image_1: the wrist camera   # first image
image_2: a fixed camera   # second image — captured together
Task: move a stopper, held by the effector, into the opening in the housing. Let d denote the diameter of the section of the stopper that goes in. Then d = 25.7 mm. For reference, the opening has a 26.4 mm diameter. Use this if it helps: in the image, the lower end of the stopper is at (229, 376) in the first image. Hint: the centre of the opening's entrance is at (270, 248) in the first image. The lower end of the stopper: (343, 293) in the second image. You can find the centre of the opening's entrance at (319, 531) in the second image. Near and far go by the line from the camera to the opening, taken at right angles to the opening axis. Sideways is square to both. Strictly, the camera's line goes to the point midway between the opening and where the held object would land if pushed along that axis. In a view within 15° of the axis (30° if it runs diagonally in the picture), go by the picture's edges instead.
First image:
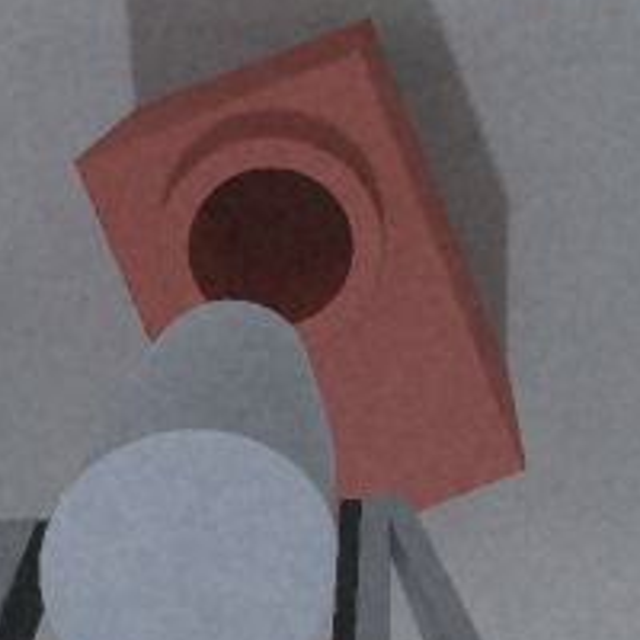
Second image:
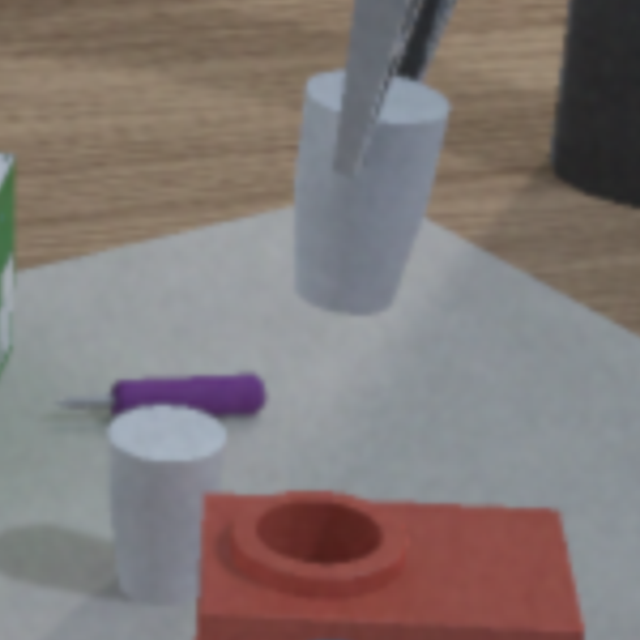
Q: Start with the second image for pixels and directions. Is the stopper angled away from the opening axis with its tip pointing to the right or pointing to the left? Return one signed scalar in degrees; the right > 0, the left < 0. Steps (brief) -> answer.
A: Tip at (343, 293)
30 mm back along its center line: (368, 149)
If it were straight, that would be at (355, 149)
The difference has a component of 12.9 px to the right
At about 5.28 px/mm, that's 12.9 / 5.28 = 2.4 mm
Its back end leans asin(2.4 / 30) = 5° that way, so its tip points to the left
=> -5
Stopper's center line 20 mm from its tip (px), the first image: (213, 457)
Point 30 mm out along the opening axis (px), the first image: (248, 307)
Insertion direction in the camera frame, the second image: [-0.04, 0.85, 0.52]
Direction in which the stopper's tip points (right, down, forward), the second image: [-0.13, 0.85, 0.50]
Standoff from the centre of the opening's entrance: 53.8 mm
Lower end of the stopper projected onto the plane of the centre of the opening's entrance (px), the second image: (323, 531)
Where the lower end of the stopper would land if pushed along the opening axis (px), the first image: (273, 252)
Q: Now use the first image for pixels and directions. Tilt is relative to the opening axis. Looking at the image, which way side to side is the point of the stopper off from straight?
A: Left
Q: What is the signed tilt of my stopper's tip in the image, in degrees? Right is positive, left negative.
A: -4°
